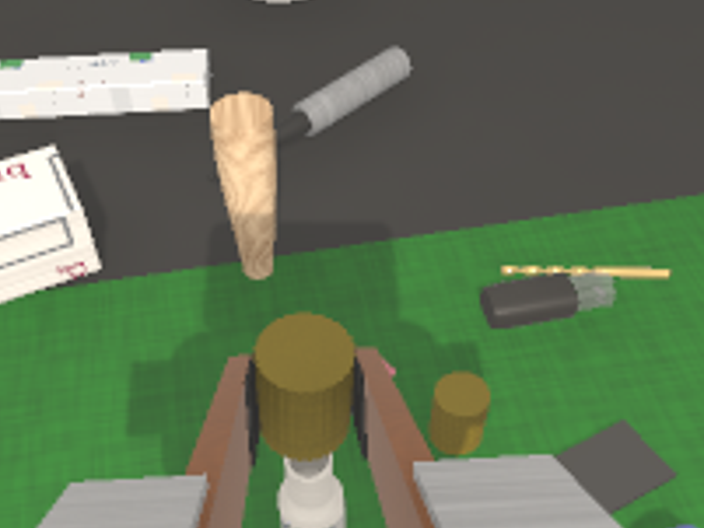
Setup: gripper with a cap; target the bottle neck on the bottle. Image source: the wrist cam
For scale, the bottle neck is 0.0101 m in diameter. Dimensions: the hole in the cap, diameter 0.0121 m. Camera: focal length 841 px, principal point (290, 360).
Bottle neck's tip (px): (308, 459)
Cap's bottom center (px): (304, 422)
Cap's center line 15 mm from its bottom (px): (304, 376)
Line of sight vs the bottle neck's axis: 32 degrees
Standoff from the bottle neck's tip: 13.8 mm
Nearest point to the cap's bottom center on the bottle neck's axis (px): (306, 421)
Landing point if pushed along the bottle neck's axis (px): (306, 459)
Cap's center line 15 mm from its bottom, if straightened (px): (300, 375)
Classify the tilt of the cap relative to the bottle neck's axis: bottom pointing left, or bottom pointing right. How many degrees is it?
3 degrees left
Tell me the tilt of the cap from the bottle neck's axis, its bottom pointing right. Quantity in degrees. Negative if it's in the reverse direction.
-3
